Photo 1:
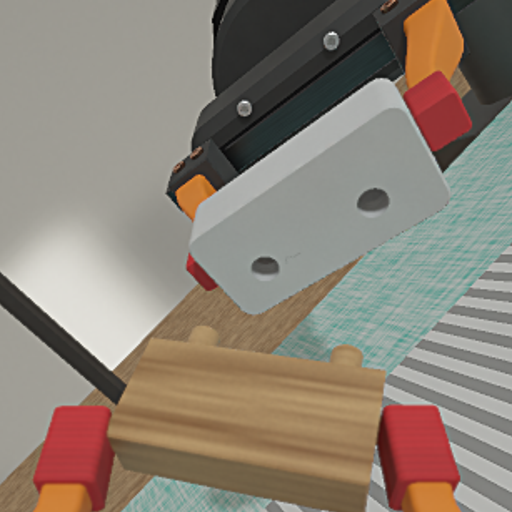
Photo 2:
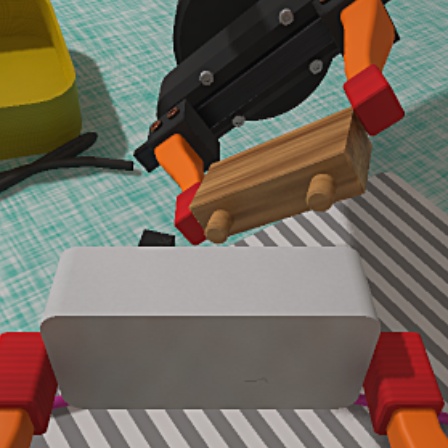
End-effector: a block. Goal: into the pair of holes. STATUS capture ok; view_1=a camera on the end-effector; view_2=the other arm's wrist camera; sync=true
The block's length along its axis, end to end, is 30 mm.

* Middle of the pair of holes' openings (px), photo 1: (316, 237)
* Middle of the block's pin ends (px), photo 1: (275, 343)
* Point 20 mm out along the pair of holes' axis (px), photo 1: (321, 288)
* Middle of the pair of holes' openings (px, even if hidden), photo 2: (216, 306)
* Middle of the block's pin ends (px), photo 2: (264, 220)
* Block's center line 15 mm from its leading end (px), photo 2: (276, 185)
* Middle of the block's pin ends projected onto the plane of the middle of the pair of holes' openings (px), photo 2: (274, 308)
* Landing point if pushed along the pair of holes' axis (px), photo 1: (275, 264)
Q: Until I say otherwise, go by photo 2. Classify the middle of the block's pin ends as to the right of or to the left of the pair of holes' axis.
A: Right
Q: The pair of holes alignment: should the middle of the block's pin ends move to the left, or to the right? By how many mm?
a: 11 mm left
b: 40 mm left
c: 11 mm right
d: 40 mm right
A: a
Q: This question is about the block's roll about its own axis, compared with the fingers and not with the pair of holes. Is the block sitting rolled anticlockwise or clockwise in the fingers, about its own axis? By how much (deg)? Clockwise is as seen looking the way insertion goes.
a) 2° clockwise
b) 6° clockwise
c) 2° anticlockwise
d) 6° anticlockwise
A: d
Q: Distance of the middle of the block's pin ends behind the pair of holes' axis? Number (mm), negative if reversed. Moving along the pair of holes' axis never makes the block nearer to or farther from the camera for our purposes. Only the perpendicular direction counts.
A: 1
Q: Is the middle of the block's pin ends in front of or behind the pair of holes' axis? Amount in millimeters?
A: 1 mm behind
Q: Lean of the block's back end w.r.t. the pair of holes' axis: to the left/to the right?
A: Right
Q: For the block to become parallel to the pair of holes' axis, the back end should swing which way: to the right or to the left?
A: Left
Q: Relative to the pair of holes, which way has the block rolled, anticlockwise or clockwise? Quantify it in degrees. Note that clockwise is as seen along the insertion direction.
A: 32° clockwise
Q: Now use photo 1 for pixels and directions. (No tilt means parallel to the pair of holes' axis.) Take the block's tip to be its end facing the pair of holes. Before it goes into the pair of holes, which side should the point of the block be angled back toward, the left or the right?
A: It should be angled back toward the left.
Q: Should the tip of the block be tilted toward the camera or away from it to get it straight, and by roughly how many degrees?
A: Away from the camera, 8°
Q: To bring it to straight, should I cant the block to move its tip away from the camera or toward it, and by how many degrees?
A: Tip away from the camera, 8°
